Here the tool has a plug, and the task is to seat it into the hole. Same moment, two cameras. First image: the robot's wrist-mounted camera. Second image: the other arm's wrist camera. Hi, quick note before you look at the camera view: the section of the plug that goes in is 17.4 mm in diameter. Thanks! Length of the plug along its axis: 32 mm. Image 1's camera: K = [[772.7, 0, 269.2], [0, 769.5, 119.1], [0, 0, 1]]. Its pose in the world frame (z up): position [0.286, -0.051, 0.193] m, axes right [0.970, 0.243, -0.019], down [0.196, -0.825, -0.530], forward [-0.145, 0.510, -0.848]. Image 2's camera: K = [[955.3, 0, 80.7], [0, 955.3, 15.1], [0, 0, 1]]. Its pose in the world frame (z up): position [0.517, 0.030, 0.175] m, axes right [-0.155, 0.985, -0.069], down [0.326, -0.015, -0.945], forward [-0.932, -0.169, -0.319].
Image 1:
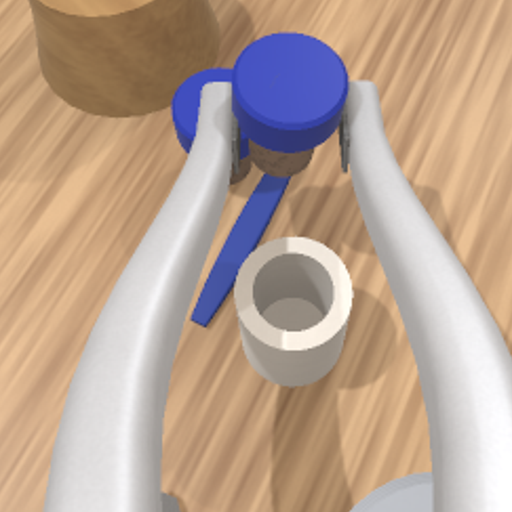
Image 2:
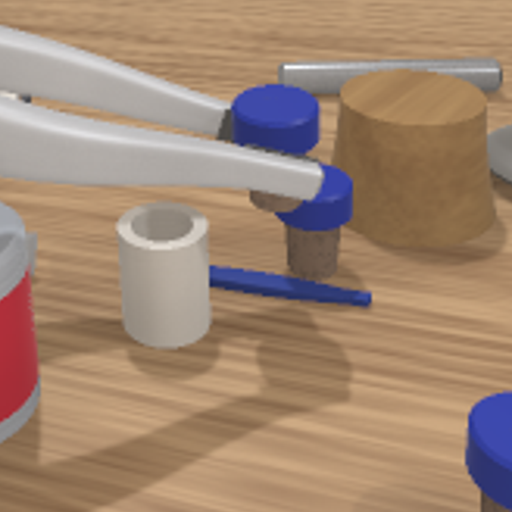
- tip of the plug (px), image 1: [281, 148]
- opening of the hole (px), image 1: [293, 291]
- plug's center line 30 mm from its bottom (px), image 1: [290, 80]
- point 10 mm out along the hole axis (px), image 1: [293, 275]
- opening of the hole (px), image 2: [162, 224]
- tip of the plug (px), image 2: [276, 197]
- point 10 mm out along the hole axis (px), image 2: [160, 194]
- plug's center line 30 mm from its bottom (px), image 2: [275, 107]
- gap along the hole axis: 3 mm
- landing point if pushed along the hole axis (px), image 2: [276, 207]
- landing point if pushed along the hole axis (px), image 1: [281, 155]
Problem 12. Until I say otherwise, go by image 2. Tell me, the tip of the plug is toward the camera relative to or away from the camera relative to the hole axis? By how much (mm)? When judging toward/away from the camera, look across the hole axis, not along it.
away, 10 mm
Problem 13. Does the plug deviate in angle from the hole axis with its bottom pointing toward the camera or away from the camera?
away
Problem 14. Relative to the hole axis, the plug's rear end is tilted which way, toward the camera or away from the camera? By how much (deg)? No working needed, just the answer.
toward, 4.2 degrees
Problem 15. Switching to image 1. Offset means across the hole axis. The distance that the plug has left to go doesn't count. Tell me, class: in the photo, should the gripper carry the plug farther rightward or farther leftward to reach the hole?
It should carry it farther rightward.
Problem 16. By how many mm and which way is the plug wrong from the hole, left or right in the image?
3 mm left
